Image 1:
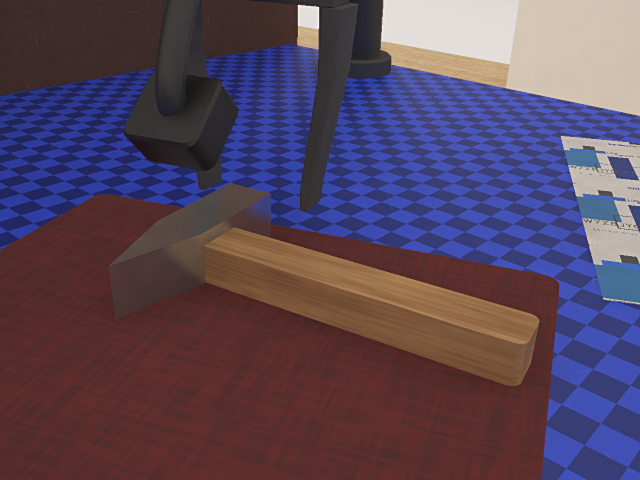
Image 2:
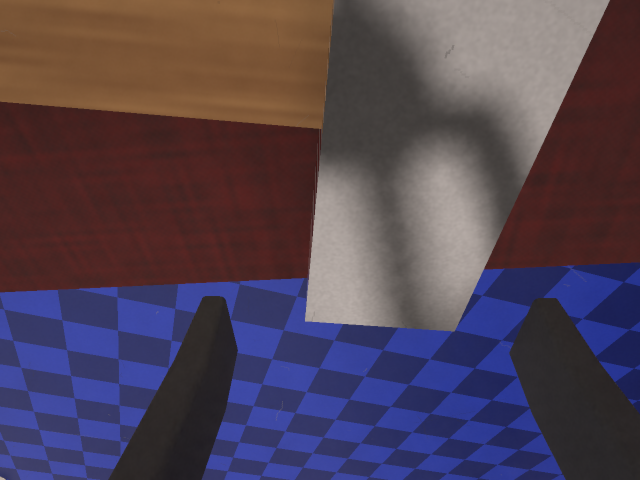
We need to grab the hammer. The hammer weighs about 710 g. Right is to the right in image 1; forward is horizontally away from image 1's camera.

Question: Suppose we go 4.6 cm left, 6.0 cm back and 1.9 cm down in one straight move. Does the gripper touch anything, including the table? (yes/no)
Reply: yes
